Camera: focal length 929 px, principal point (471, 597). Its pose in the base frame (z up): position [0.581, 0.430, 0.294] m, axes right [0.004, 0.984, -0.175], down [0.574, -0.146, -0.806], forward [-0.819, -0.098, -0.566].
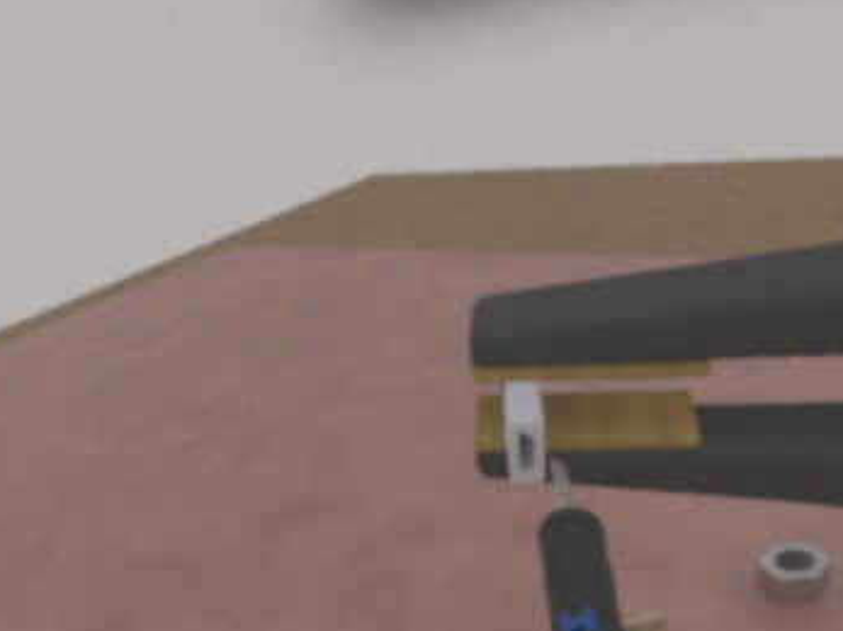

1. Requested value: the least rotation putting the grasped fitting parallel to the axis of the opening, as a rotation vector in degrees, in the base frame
[0, 0, 0]

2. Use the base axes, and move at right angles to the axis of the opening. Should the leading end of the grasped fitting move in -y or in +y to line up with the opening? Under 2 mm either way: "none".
-y

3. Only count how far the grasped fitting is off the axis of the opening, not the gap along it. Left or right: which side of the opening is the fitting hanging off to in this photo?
right

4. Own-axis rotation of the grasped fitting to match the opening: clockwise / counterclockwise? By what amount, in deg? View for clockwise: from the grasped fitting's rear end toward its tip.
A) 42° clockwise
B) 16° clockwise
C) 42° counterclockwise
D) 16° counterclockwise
B

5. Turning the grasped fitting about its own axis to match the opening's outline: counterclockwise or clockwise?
Clockwise

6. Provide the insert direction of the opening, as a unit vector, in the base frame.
[-0.99, 0.00, 0.14]

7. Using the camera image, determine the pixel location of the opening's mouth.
(526, 453)

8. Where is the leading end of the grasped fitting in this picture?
(561, 475)

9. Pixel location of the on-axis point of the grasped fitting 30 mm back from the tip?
(583, 608)

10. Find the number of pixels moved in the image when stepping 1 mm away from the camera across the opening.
5.1

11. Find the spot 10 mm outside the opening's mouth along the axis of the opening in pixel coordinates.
(531, 490)

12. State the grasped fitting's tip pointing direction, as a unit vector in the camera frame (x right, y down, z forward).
[-0.03, -0.68, 0.73]

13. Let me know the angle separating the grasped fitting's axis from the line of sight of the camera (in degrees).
36°

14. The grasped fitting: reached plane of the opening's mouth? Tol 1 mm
No

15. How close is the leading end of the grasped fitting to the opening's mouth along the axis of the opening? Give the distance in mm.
8.1 mm

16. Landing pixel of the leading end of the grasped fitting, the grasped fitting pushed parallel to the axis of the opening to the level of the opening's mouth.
(556, 446)

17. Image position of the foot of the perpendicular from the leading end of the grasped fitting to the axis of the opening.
(530, 482)

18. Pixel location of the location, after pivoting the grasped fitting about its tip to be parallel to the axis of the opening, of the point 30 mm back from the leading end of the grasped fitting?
(583, 608)
